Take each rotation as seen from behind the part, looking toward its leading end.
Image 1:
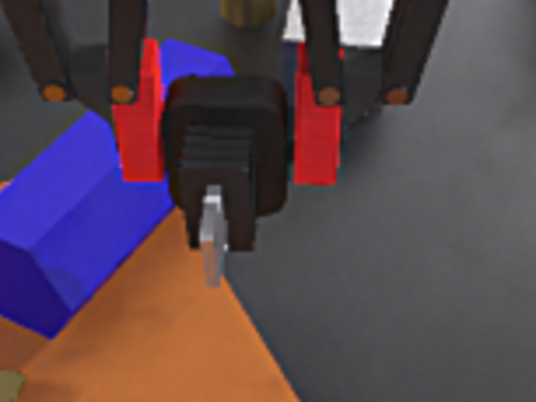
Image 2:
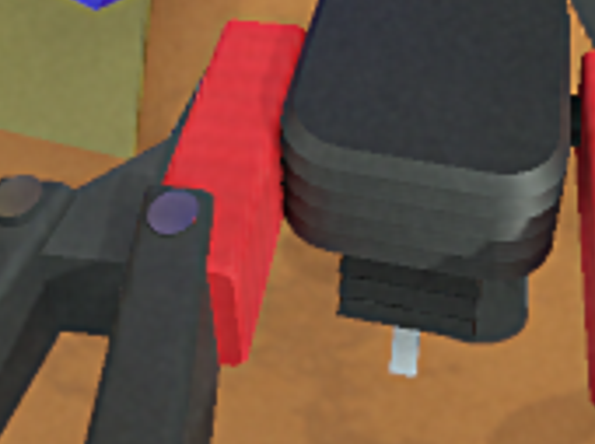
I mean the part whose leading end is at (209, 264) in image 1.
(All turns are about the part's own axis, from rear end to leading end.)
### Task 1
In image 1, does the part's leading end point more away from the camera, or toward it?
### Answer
toward
